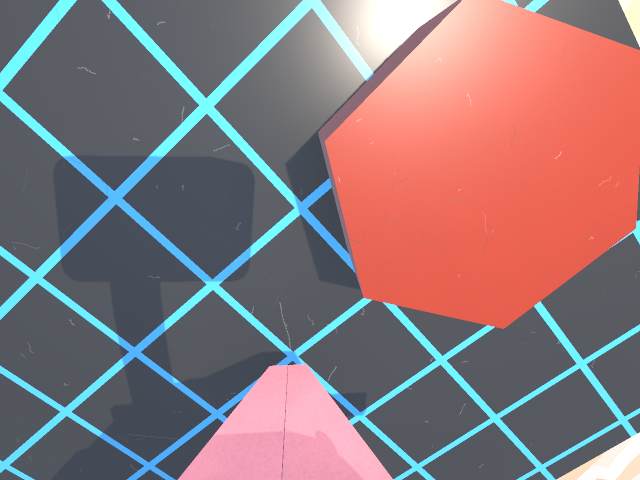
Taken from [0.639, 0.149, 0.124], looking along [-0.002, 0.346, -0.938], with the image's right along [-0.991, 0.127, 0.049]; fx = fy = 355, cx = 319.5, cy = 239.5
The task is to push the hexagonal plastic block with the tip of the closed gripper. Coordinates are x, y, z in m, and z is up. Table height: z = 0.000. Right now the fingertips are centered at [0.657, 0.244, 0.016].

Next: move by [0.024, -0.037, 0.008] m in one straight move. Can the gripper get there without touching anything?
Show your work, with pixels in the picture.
Path of the gripper's tip: [289, 381] to [197, 318]
Height above the table: 0.016 m to 0.024 m
Nothing is in the way.
Answer: Yes.
